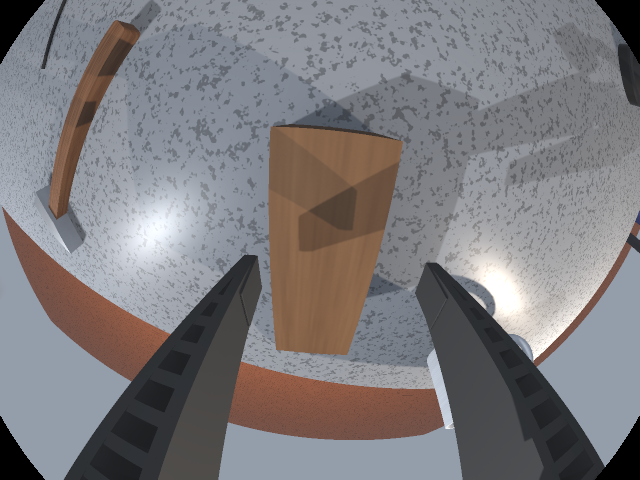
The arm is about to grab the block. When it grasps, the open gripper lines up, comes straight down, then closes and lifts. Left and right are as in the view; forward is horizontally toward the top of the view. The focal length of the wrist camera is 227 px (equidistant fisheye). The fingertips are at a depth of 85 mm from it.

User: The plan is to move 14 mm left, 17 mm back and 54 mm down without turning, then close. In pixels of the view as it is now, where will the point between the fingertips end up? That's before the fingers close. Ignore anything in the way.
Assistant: (313, 242)

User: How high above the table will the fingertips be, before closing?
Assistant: 11 mm

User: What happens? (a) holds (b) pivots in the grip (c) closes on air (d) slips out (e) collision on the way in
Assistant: a

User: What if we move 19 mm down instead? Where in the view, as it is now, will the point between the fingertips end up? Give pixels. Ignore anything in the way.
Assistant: (340, 250)

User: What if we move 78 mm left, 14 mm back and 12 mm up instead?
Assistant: (166, 309)

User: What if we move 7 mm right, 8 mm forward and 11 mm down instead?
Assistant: (360, 243)

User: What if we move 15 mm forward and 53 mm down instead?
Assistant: (337, 194)
